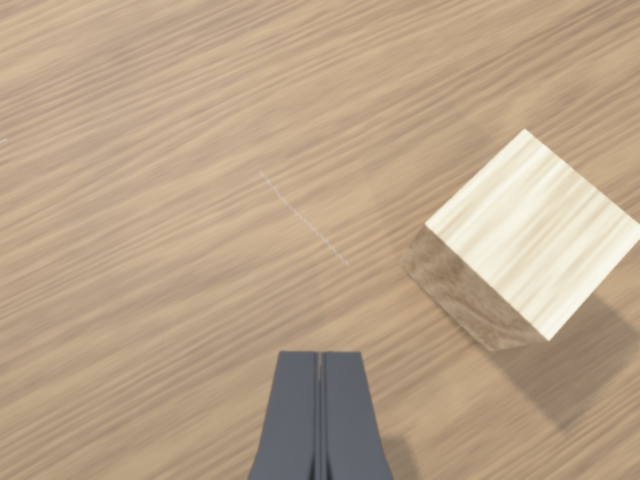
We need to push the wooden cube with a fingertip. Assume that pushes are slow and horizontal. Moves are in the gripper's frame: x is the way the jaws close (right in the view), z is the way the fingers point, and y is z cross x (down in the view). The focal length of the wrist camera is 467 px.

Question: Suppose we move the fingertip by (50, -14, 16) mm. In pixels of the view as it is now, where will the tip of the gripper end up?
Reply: (535, 280)

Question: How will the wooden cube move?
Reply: It slides, and turns counterclockwise by about 40° (seen from above).

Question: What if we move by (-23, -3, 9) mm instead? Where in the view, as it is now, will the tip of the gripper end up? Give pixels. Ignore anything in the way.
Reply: (219, 332)

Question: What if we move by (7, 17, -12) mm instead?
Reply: (351, 473)
